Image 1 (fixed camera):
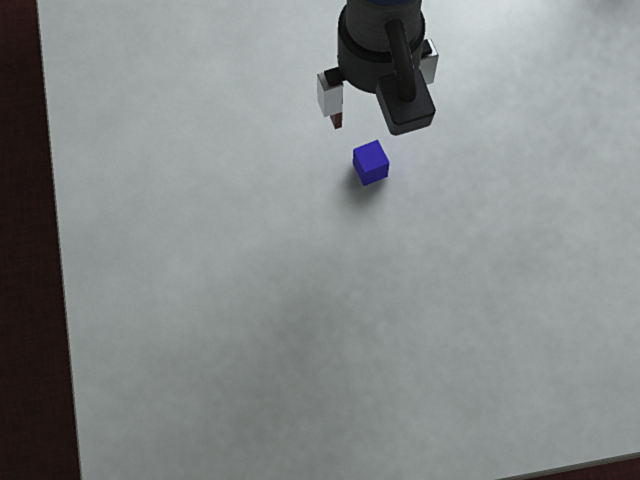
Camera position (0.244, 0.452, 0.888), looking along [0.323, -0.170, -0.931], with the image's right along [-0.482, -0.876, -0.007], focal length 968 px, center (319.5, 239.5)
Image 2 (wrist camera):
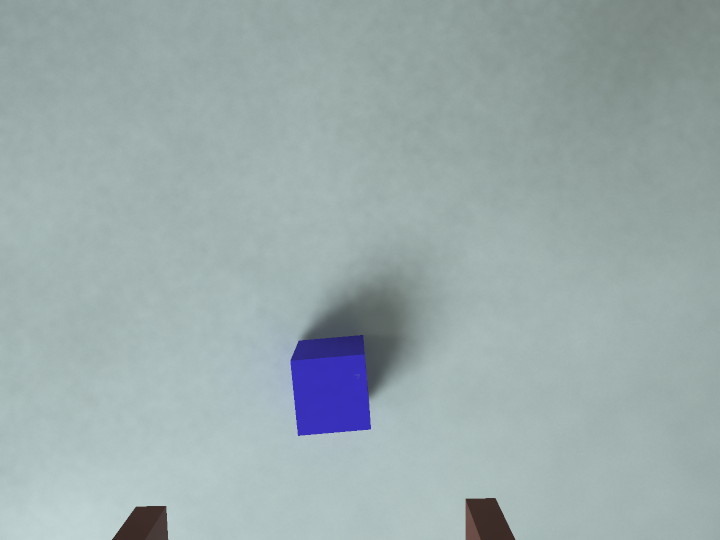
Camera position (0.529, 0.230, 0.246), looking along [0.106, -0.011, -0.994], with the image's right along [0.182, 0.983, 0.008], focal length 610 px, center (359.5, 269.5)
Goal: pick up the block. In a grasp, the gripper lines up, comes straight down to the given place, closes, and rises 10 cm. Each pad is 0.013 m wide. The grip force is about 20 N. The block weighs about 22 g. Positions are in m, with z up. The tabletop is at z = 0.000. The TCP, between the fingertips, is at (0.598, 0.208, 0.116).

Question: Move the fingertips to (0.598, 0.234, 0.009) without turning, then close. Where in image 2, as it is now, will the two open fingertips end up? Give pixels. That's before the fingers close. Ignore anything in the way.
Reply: (314, 377) and (480, 374)

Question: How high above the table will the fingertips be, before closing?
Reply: 0.009 m

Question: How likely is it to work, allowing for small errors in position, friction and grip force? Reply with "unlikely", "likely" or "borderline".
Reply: unlikely
